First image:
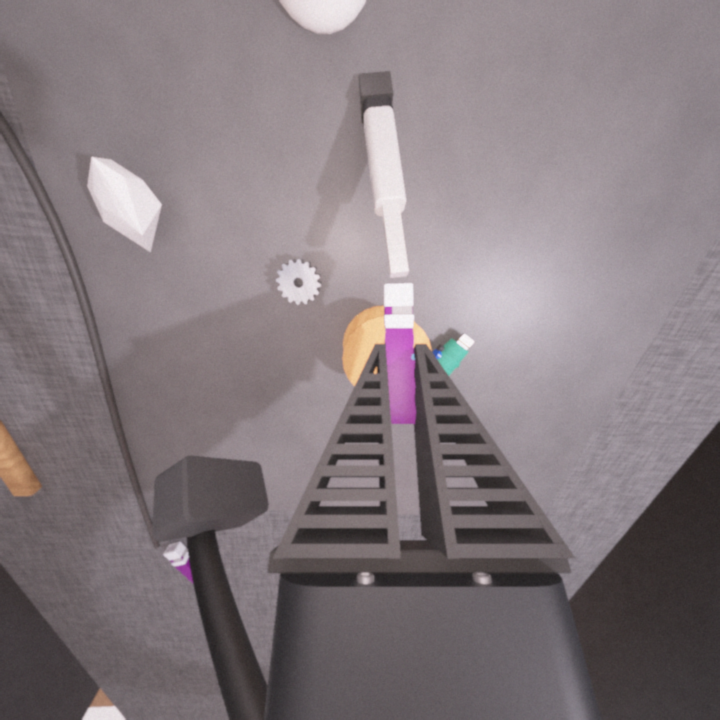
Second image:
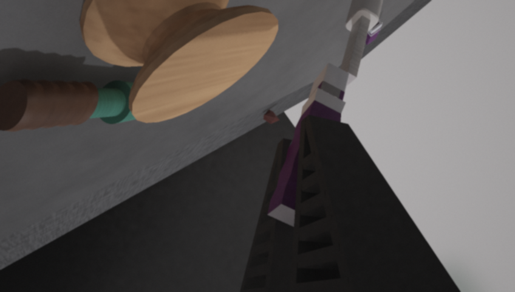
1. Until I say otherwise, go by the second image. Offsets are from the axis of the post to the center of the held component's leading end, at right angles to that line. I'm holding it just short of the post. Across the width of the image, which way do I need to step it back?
To the right.

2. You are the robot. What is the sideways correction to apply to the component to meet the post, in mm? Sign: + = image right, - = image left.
+6.4 mm

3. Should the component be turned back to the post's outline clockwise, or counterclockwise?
clockwise

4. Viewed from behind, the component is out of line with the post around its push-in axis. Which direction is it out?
Counterclockwise

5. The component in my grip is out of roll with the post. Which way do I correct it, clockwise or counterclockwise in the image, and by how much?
Clockwise, by 4°.

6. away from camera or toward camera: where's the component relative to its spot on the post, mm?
toward camera, 3.0 mm

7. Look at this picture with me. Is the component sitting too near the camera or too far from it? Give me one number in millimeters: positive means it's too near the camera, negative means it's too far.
+3.0 mm

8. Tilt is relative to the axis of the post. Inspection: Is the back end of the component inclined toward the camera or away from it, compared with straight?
The back end is inclined 6° toward the camera.

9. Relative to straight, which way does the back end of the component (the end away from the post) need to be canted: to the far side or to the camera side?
Far side

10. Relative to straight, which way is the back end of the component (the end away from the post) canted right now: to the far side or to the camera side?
Camera side

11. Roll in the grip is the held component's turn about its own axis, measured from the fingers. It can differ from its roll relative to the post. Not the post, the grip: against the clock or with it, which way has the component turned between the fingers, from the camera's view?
against
